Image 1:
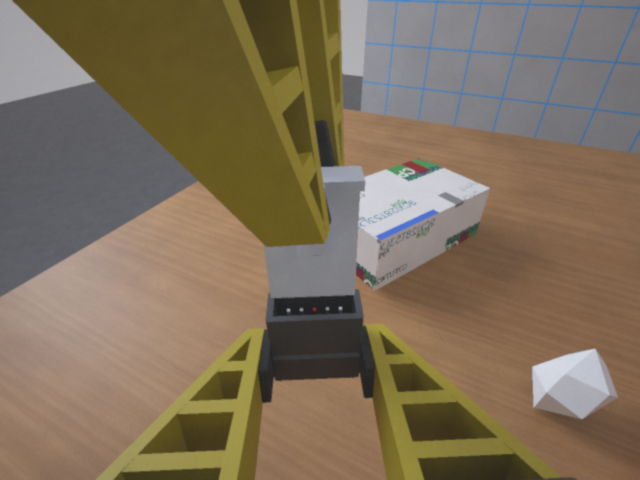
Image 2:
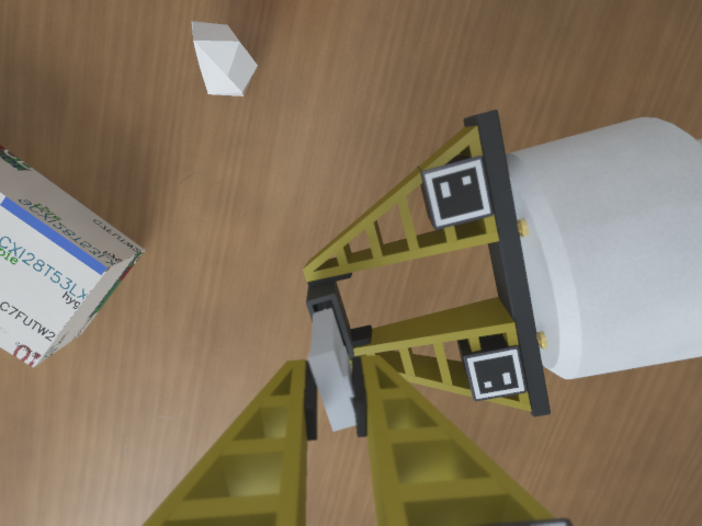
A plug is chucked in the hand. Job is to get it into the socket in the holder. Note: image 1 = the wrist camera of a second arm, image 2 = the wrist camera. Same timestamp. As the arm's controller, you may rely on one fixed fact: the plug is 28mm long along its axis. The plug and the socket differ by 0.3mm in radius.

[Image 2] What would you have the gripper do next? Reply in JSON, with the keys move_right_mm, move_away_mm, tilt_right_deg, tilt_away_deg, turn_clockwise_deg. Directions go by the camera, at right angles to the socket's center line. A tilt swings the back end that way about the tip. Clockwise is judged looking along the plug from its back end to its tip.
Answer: {"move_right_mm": -0.1, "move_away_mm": -0.3, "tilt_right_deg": 0, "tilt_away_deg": 0, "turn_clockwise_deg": 0}

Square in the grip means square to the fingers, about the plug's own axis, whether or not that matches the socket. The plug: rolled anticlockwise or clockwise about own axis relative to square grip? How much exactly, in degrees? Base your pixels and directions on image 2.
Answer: anticlockwise, 14°
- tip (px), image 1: (312, 288)
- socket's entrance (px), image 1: (314, 304)
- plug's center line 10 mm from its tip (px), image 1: (311, 253)
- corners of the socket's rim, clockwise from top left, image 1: (274, 296), (353, 293), (356, 313), (272, 316)
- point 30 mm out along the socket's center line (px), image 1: (310, 188)
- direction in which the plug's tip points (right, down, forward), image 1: [0.02, 0.81, 0.59]
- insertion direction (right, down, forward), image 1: [0.02, 0.81, 0.59]
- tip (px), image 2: (331, 338)
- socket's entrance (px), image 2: (330, 329)
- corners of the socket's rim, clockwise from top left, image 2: (311, 305), (331, 299), (349, 353), (329, 359)
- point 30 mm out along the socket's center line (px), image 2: (332, 384)
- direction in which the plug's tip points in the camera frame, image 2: [-0.06, -0.25, 0.97]
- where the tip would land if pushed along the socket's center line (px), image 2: (331, 330)
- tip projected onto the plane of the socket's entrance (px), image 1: (313, 304)
